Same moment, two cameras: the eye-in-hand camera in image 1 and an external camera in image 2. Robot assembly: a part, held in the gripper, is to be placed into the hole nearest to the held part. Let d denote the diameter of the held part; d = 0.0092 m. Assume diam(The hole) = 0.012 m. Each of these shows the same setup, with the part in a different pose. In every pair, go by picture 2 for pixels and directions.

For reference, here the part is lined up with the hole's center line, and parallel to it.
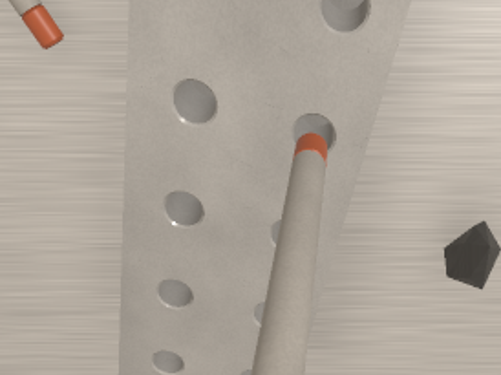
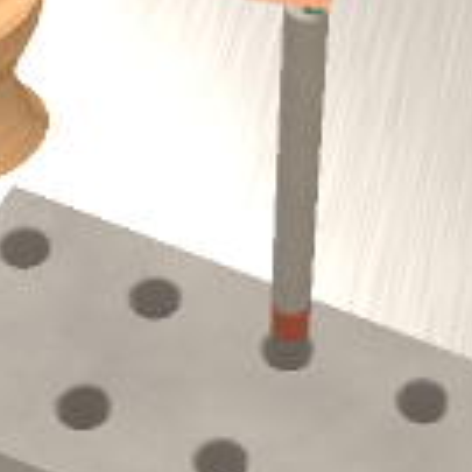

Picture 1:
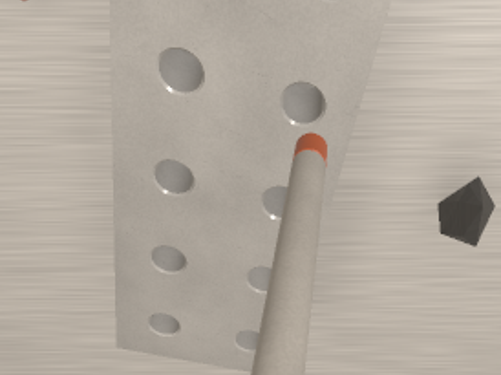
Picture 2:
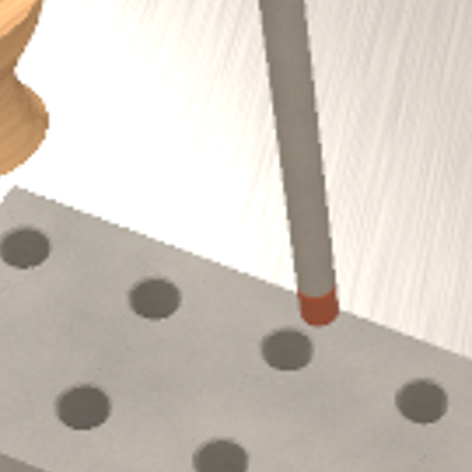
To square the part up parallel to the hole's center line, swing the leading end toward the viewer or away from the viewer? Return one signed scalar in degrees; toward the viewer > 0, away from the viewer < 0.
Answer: -0.6
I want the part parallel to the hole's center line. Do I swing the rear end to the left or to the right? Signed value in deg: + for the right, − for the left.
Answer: 6.6
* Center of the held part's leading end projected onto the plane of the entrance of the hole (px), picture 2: (317, 343)

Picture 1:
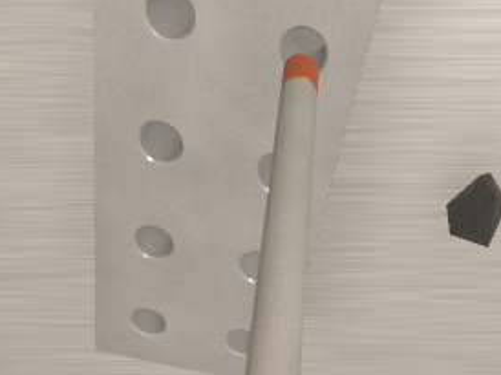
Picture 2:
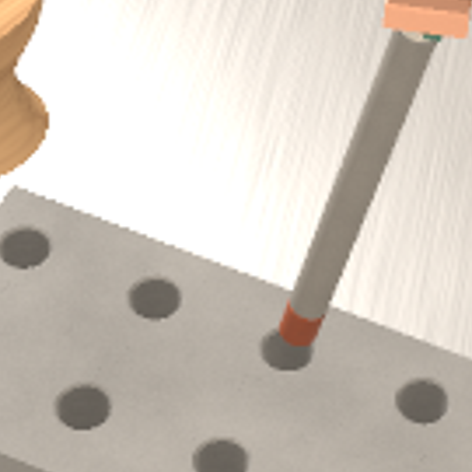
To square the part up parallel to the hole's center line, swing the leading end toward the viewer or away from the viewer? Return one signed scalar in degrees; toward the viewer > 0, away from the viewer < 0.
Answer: 0.6
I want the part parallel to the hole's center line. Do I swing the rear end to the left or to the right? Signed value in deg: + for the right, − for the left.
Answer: -11.0
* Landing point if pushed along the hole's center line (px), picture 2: (296, 349)
